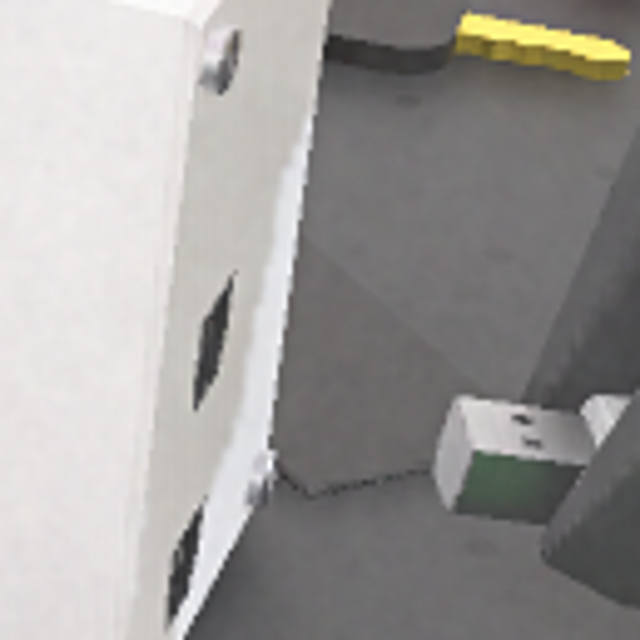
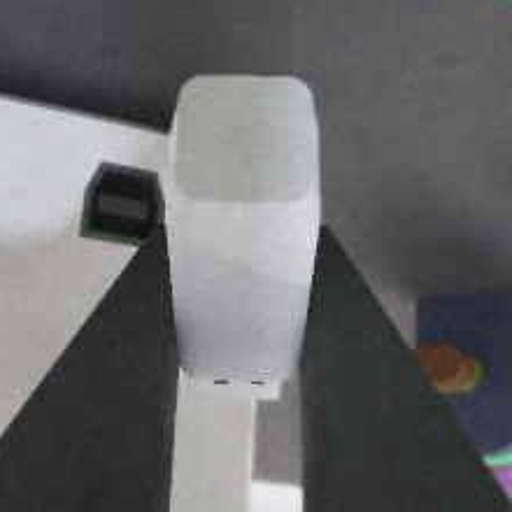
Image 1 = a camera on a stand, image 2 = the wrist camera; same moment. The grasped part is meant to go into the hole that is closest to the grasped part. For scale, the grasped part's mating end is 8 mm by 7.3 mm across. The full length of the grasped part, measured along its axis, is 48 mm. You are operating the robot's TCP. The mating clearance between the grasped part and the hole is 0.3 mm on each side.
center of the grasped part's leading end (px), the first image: (451, 457)
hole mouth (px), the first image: (211, 345)
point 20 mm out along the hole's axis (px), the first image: (433, 400)
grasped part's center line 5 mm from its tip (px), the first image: (507, 465)
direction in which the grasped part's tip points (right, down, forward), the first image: [-0.97, -0.15, -0.17]
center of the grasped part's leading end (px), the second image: (239, 364)
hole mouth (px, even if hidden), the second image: (103, 402)
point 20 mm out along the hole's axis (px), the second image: (171, 376)
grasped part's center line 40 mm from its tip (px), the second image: (243, 186)
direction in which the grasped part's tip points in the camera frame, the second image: [-0.06, 0.56, 0.83]
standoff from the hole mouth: 23 mm
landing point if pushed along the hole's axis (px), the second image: (154, 394)
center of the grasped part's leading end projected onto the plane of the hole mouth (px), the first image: (190, 392)
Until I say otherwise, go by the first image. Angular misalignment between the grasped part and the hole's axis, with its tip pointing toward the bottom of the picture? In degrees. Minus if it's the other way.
5.4
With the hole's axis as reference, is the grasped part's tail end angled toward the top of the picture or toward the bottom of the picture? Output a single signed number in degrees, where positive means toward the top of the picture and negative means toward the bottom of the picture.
5.4
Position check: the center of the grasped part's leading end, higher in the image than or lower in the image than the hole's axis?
lower
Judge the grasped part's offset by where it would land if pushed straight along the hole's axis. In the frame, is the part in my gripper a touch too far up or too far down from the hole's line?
down
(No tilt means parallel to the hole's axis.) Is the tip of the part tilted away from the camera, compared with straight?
No
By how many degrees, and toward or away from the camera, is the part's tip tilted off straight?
26.1 degrees, toward the camera.
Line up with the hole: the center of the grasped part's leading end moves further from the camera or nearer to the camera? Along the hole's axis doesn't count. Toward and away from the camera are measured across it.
further
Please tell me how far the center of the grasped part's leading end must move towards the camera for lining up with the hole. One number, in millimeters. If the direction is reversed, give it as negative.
-4
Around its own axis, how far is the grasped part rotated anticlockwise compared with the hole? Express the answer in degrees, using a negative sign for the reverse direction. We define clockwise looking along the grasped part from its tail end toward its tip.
0.6
